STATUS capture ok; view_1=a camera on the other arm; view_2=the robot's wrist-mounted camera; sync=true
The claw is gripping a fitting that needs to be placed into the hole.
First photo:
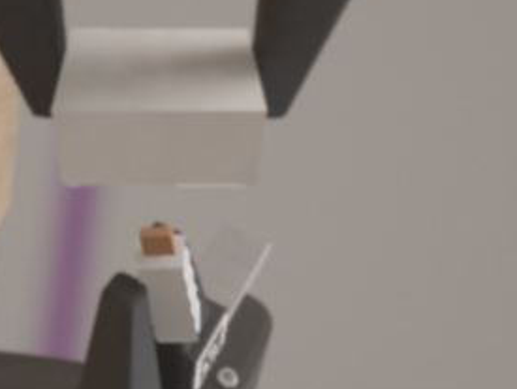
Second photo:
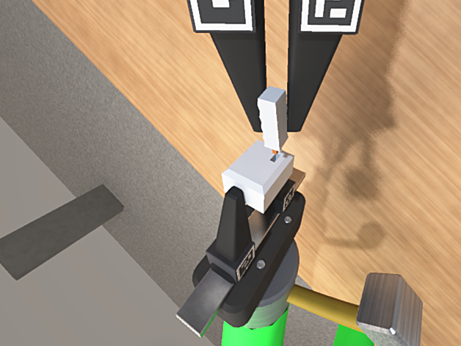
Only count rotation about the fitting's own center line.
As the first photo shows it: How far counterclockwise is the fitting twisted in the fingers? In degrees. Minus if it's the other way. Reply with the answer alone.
+27
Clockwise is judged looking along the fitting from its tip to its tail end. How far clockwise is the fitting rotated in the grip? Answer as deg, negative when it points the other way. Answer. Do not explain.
-27
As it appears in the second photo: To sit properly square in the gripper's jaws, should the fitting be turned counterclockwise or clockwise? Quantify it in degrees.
Counterclockwise, 27 degrees
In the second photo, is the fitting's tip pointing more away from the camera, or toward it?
Away
